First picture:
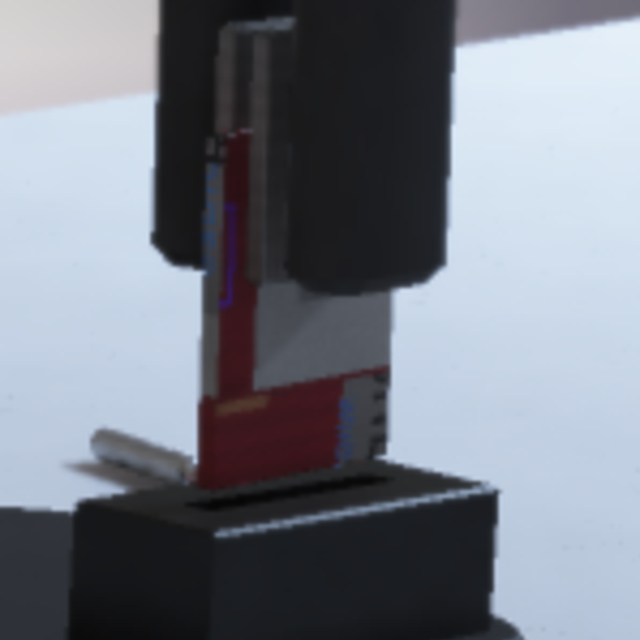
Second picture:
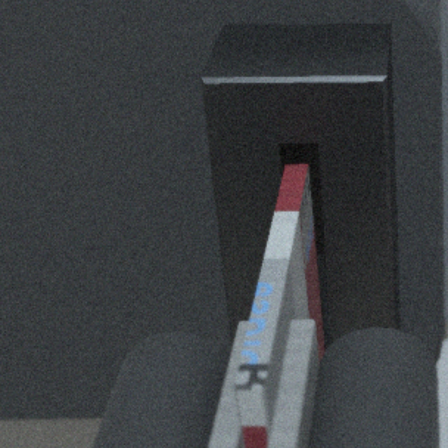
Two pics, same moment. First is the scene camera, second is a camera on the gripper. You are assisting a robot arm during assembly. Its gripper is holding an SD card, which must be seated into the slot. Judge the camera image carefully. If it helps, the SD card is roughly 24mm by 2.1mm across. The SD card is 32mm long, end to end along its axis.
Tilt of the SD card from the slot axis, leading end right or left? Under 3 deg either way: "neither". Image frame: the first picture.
neither
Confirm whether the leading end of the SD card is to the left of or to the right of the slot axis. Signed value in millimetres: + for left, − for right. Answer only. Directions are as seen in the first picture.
-0.1
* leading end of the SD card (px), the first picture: (292, 471)
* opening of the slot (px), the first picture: (291, 492)
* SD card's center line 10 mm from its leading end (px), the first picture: (296, 363)
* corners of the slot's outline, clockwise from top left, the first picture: (180, 504), (368, 473), (398, 480), (210, 511)
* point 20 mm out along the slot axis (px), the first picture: (304, 274)
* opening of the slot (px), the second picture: (306, 259)
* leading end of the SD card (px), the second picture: (307, 270)
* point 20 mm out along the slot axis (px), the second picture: (285, 385)
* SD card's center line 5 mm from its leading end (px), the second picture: (302, 300)
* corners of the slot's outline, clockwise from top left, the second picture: (278, 143), (318, 143), (332, 363), (296, 364)
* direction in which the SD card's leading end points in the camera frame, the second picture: [-0.03, -0.49, 0.87]
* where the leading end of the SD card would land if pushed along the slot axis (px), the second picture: (309, 260)
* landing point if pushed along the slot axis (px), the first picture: (291, 492)
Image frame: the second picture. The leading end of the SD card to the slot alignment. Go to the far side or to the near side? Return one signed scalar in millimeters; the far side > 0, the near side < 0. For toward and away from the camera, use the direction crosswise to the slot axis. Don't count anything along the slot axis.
-0.1
